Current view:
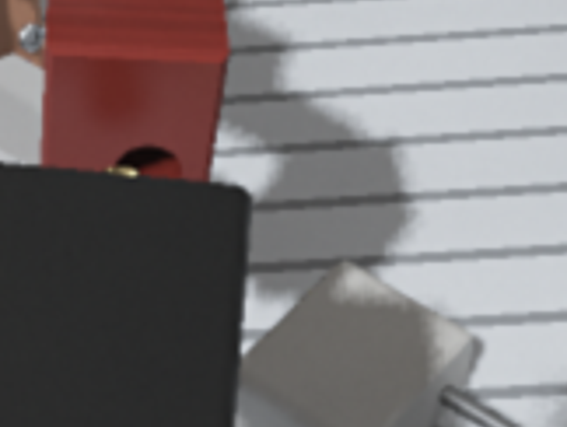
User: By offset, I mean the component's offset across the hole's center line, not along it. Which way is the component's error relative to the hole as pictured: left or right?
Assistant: Left
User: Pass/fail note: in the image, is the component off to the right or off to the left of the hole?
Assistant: Off to the left
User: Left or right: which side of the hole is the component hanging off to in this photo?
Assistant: left
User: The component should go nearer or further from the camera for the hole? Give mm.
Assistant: Further, 4 mm.
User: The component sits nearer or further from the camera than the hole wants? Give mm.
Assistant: Nearer, 4 mm.
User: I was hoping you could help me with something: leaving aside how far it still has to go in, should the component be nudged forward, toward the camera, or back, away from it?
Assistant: back
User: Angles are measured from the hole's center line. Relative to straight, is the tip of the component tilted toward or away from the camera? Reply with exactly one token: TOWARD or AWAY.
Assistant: AWAY
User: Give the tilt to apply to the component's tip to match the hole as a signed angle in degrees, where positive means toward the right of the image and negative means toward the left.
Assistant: -4°
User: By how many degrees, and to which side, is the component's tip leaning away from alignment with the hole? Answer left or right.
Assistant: 4 degrees, right
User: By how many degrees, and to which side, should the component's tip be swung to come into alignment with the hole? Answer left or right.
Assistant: 4 degrees, left
